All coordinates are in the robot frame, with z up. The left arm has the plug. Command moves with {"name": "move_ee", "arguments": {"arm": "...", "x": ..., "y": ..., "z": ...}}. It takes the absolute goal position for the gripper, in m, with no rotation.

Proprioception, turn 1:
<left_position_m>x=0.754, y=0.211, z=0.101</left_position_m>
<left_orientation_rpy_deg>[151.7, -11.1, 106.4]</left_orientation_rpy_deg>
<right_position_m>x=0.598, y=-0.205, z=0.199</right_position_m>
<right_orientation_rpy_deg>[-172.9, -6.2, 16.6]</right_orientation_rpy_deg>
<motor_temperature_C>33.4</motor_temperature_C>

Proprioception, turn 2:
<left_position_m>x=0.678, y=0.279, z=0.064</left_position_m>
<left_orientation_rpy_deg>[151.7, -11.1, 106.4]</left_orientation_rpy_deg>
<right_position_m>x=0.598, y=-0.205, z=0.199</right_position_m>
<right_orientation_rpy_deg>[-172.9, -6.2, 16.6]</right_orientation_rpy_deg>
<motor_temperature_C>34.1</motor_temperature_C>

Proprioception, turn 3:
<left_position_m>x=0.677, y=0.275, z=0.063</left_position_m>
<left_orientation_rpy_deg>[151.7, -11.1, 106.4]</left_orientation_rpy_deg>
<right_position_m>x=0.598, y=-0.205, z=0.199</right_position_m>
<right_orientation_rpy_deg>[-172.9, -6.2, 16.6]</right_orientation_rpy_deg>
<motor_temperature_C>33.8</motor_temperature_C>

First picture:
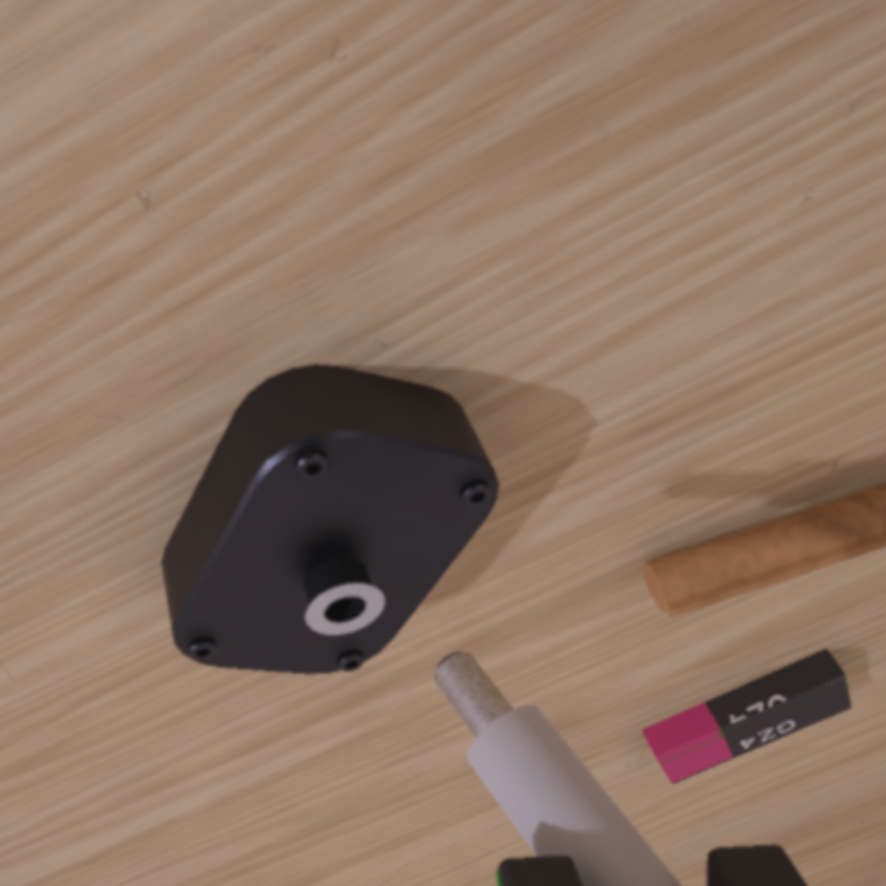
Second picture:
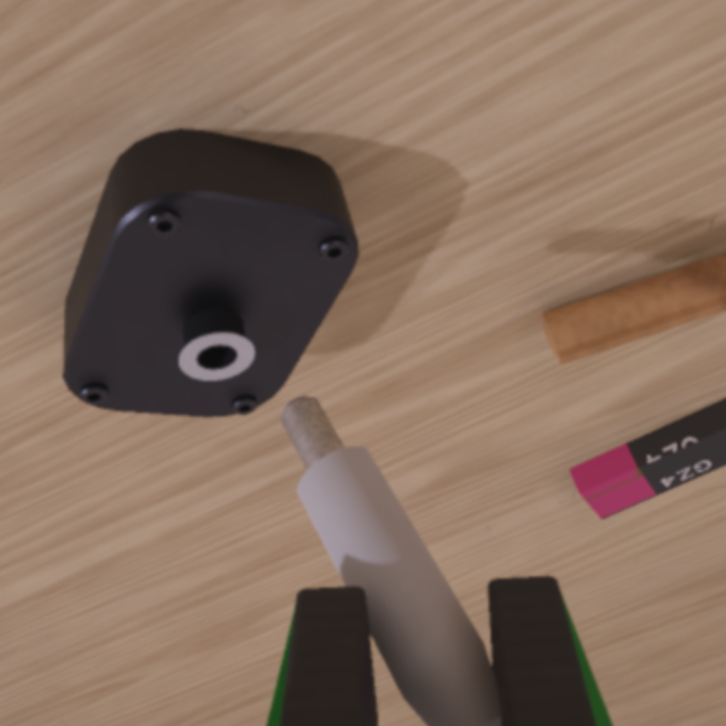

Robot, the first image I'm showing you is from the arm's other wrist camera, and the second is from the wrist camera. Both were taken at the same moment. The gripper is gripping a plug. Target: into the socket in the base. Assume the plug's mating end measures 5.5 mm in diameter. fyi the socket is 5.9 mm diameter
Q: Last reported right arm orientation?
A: [-172.9, -6.2, 16.6]

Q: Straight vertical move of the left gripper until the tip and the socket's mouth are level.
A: {"name": "move_ee", "arguments": {"arm": "left", "x": 0.677, "y": 0.275, "z": 0.050}}

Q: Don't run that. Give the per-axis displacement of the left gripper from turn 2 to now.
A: x=-0.001, y=-0.004, z=-0.001

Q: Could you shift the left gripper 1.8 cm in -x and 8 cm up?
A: {"name": "move_ee", "arguments": {"arm": "left", "x": 0.659, "y": 0.275, "z": 0.143}}
